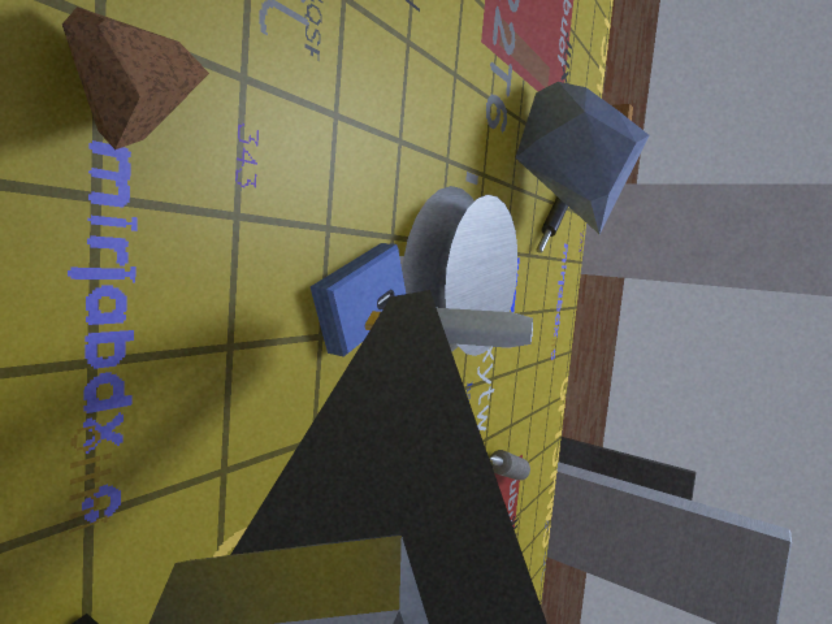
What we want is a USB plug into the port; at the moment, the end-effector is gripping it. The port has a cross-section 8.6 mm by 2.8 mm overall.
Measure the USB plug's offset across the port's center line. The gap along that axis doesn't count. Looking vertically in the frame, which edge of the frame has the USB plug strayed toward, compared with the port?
The bottom edge

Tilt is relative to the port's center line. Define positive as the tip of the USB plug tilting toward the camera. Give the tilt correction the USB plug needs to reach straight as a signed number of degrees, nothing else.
-18

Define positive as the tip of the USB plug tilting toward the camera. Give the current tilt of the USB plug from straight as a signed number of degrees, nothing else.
18

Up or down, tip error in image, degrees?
Down 5°

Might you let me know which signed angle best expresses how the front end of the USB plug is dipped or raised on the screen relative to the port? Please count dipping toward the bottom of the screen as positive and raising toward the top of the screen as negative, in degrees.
+5°

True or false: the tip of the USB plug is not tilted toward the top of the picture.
True

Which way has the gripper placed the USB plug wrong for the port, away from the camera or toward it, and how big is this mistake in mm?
Toward the camera, 24 mm.
